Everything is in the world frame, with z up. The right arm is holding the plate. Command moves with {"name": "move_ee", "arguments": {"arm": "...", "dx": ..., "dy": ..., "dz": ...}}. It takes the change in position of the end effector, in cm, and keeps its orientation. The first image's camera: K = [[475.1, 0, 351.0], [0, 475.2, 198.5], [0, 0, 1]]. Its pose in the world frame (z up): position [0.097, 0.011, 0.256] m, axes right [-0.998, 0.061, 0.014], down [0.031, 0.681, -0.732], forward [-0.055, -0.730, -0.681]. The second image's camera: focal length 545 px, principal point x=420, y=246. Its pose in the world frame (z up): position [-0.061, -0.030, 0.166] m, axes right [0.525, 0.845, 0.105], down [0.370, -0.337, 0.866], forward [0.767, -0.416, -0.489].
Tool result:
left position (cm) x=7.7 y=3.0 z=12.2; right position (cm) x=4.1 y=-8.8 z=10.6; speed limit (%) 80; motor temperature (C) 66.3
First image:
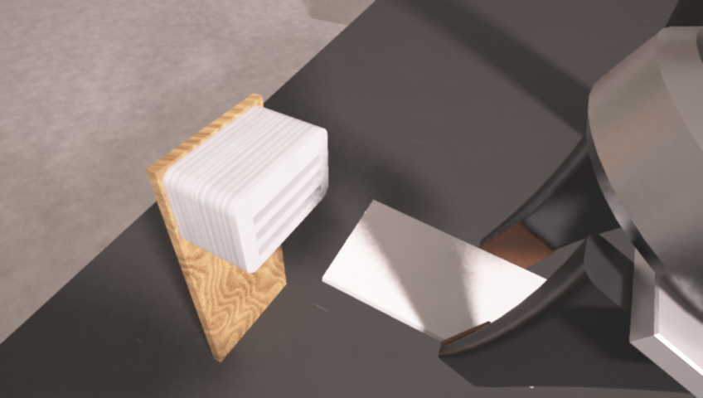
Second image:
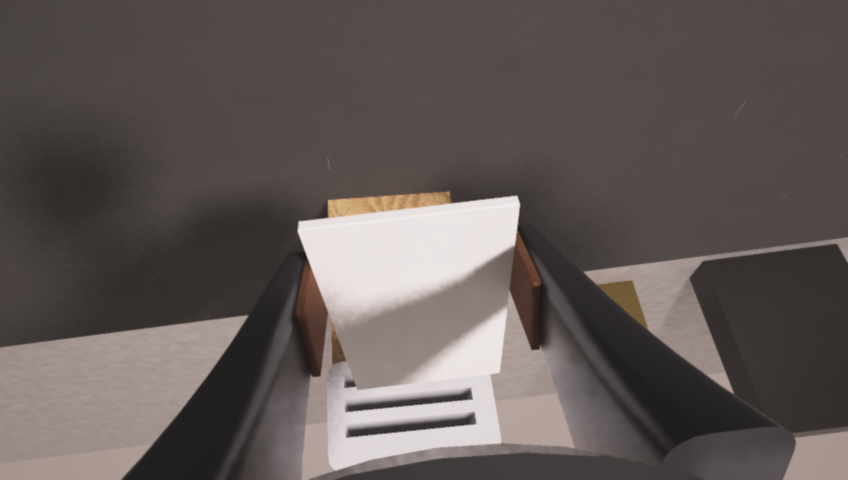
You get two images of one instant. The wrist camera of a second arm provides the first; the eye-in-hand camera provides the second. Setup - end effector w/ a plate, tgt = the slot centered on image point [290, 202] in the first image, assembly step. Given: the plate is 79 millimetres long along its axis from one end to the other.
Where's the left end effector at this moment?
x=7.7 y=3.0 z=12.2
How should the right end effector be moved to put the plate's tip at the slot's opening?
{"name": "move_ee", "arguments": {"arm": "right", "dx": 2.4, "dy": -2.2, "dz": -0.2}}
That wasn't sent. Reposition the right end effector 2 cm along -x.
{"name": "move_ee", "arguments": {"arm": "right", "dx": -2.0, "dy": 0.0, "dz": 0.0}}
